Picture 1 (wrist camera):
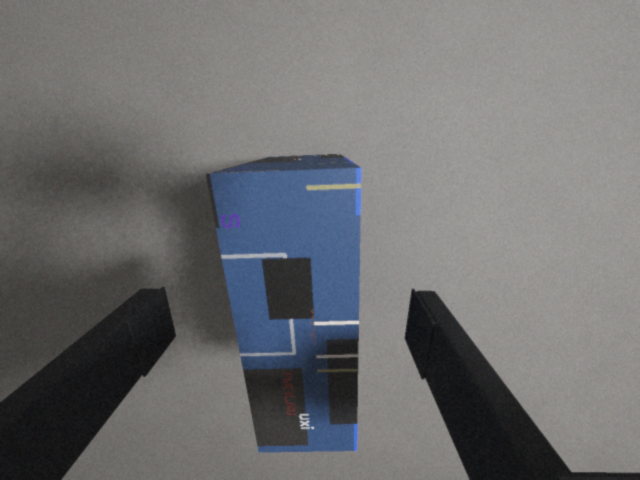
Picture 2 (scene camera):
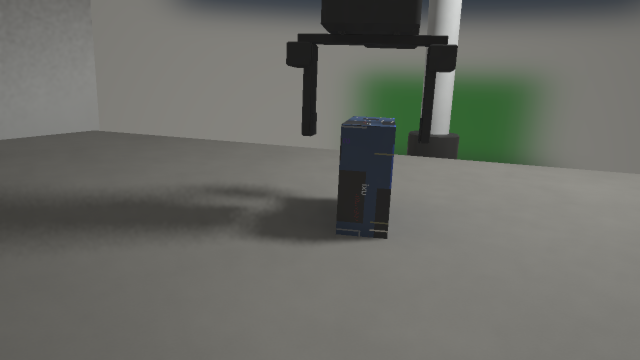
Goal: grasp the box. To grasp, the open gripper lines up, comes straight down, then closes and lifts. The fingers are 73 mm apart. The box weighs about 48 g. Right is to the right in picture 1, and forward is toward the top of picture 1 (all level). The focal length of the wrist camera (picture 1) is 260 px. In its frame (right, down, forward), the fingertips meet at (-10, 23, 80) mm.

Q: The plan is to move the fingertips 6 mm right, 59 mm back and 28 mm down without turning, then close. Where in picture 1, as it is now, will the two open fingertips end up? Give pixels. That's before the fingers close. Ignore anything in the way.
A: (238, 377) and (387, 378)

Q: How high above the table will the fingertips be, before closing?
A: 28 mm

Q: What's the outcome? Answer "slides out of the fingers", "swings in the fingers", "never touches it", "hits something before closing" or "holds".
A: never touches it
